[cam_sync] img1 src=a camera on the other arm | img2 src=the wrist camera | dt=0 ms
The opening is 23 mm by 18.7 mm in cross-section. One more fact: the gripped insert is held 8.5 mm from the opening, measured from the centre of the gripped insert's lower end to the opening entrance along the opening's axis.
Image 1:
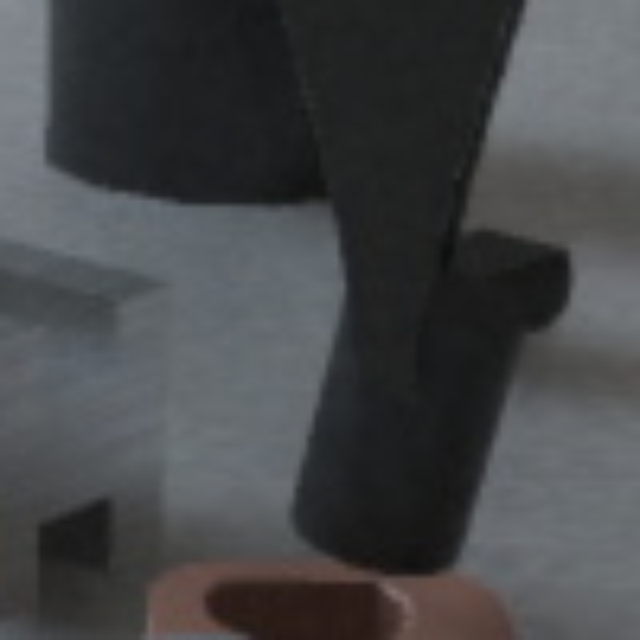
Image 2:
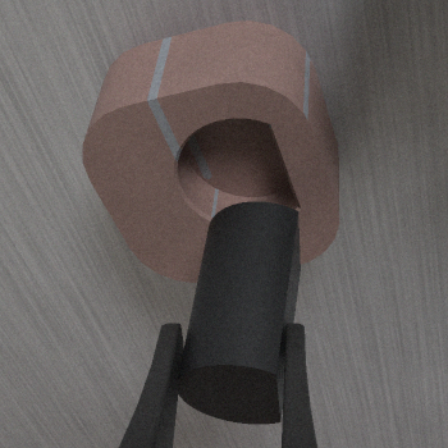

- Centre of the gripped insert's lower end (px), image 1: (375, 530)
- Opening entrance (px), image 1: (308, 606)
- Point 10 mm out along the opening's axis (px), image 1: (314, 524)
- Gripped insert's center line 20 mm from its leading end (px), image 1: (419, 373)
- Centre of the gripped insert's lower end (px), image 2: (266, 239)
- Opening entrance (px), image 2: (243, 177)
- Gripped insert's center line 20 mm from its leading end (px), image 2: (250, 339)
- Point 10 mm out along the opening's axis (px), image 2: (239, 216)
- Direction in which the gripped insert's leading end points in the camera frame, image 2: [0.10, -0.86, 0.50]
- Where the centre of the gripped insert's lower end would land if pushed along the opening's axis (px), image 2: (269, 207)
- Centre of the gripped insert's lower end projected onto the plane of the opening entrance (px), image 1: (370, 600)
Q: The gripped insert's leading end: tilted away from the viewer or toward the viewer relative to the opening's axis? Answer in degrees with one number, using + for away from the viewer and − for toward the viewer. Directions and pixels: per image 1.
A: 6
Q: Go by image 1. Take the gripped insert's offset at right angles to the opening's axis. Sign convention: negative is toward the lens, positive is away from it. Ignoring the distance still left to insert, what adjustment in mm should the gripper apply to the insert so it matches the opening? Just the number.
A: -3.1
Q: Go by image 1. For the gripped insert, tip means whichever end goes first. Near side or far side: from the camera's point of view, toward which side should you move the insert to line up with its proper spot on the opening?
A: Near side
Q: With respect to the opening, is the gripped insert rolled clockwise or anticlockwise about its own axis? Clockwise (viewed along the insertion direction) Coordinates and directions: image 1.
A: Clockwise
